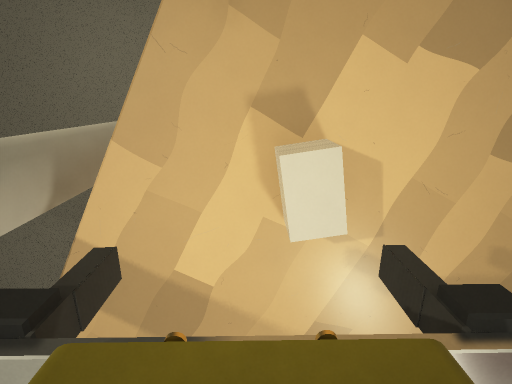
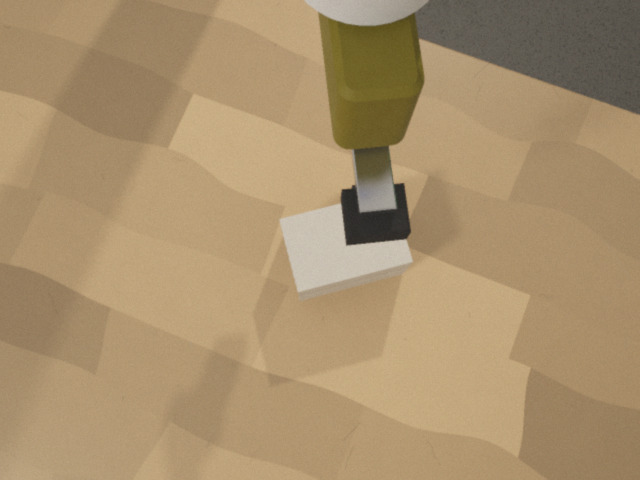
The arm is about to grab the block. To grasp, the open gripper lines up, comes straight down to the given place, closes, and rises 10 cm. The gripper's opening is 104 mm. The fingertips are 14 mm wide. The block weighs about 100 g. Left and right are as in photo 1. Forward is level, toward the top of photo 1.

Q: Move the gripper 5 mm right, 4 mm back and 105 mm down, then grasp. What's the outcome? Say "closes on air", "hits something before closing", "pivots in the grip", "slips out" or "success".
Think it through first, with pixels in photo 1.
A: Open fingertips: (187, 192) and (326, 191)
Their height above the table: 27 mm
Way in: a finger hits the block at (332, 188).
Answer: hits something before closing

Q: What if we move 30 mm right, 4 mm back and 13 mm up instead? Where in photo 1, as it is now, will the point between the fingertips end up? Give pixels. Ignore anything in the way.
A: (334, 288)

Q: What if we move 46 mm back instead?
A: (251, 353)

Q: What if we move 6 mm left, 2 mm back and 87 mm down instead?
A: (241, 197)
